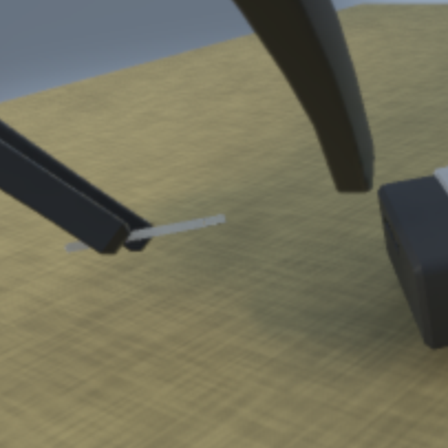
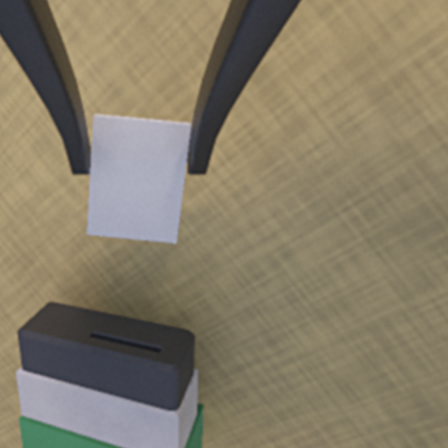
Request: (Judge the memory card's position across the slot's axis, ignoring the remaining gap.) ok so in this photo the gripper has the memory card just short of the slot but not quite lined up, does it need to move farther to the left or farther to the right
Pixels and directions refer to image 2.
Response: farther to the left
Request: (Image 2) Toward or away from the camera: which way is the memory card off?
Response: Toward the camera
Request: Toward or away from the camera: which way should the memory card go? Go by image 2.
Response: Away from the camera
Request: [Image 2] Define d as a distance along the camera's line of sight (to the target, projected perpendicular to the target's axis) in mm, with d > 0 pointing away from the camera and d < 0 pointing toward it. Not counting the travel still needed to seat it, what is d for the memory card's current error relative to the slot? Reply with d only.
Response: -11.7
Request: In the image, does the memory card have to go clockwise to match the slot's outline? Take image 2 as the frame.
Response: Yes.
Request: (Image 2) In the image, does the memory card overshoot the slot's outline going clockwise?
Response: No.
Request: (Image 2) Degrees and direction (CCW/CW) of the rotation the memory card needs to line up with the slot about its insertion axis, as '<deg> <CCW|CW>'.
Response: 20 CW
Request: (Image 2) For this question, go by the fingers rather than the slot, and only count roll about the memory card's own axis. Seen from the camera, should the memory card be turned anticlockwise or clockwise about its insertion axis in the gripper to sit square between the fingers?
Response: Anticlockwise
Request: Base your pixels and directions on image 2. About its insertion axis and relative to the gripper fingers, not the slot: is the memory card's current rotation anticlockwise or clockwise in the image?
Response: clockwise
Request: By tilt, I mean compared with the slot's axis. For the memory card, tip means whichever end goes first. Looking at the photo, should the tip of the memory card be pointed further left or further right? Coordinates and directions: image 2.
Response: It should be pointed further right.
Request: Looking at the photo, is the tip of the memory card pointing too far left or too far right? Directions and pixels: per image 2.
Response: It's pointing too far left.
